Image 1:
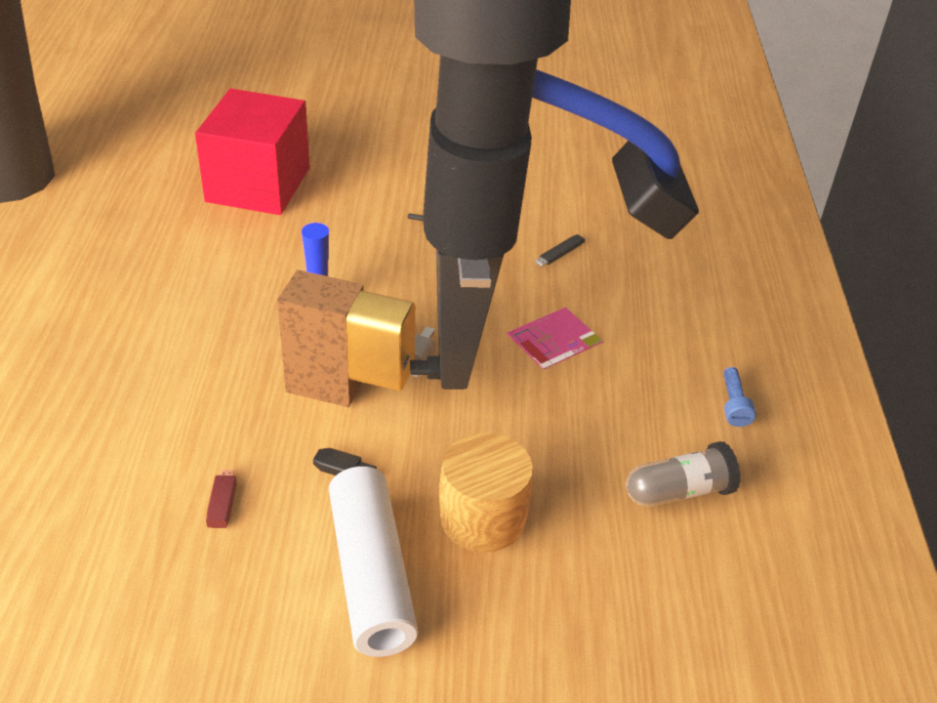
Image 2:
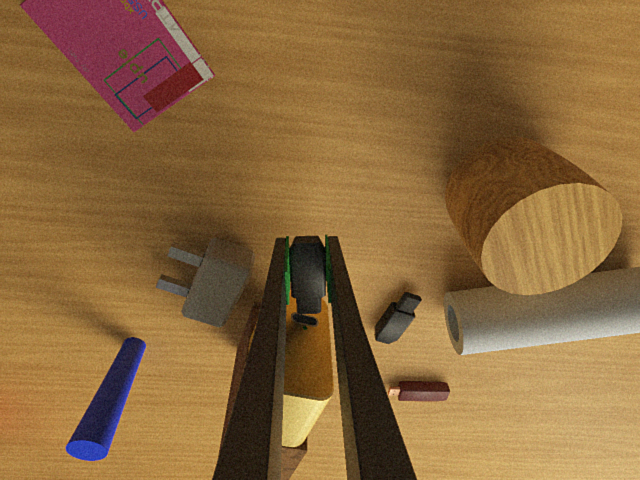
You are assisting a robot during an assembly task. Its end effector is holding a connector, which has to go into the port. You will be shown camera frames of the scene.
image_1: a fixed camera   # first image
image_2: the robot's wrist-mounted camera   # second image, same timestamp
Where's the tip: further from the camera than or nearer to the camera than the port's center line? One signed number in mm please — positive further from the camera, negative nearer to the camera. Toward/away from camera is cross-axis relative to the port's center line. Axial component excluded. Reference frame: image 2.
3.0
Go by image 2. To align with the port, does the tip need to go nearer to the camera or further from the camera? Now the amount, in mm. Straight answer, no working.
Nearer, 3.0 mm
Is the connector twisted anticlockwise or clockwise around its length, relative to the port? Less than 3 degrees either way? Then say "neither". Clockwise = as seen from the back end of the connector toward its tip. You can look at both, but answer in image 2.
neither
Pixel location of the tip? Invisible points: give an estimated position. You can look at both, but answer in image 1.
[410, 367]
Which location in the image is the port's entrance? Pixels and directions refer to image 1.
[406, 361]
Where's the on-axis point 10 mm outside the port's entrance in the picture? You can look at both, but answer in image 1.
[421, 365]
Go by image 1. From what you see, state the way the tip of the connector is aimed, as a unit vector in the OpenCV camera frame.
[-0.99, -0.02, -0.11]
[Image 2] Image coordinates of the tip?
[309, 310]
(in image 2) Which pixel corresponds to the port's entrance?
[304, 319]
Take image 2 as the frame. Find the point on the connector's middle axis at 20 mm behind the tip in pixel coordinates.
[307, 275]
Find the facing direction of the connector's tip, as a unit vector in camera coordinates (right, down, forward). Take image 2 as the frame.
[0.01, 0.85, 0.53]
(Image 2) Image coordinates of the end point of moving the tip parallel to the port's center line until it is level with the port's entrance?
[306, 315]
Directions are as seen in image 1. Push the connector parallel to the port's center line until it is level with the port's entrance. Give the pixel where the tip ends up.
[405, 366]
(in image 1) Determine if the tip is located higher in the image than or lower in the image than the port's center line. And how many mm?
Lower, 2.7 mm
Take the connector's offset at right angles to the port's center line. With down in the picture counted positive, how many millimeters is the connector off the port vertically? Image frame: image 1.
2.7 mm
